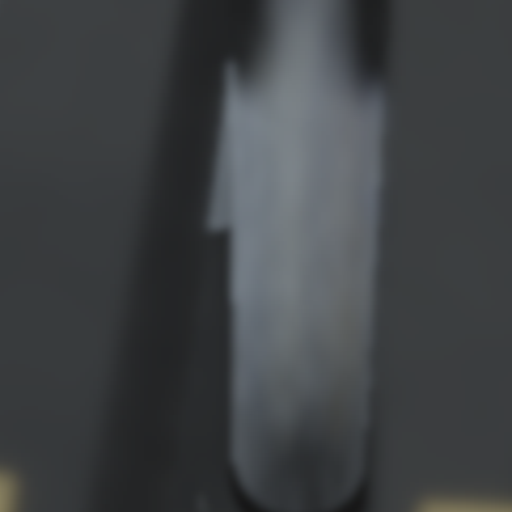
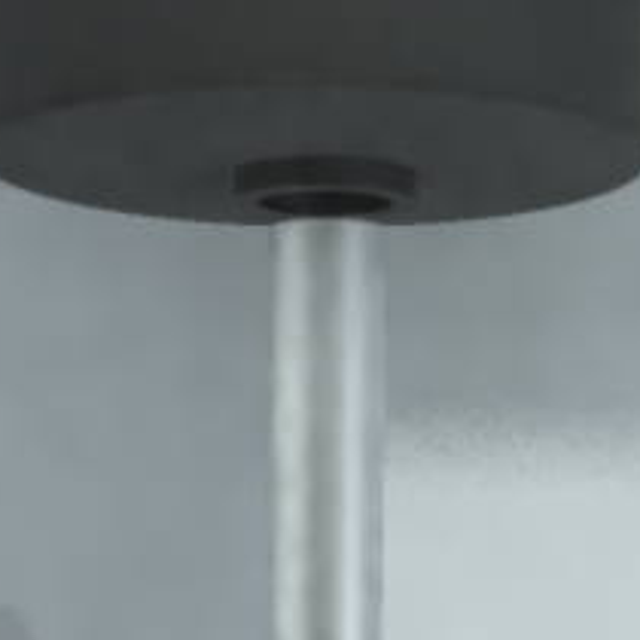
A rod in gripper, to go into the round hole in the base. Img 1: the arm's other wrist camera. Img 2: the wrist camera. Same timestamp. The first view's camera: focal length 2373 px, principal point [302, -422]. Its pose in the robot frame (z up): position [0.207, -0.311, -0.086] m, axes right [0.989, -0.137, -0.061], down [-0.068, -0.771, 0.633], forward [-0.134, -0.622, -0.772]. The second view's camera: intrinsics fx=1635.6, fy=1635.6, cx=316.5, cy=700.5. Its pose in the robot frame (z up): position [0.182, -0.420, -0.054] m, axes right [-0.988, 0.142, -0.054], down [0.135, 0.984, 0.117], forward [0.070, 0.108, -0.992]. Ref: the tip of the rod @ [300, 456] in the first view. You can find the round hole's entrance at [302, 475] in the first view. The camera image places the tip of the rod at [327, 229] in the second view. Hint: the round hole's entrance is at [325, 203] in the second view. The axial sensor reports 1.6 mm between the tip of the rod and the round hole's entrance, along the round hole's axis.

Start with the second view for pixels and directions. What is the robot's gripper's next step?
It's lined up and straight, so slide it straight in.
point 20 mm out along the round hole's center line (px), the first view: [307, 279]
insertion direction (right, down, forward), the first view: [-0.01, 0.77, 0.63]
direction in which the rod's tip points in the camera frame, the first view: [-0.01, 0.77, 0.63]
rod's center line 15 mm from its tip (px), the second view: [325, 464]
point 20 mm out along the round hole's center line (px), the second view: [322, 516]
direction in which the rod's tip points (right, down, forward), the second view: [0.01, -0.99, -0.12]
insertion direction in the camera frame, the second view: [0.01, -0.99, -0.12]
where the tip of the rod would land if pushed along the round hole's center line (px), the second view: [327, 204]
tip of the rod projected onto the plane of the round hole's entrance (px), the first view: [300, 470]
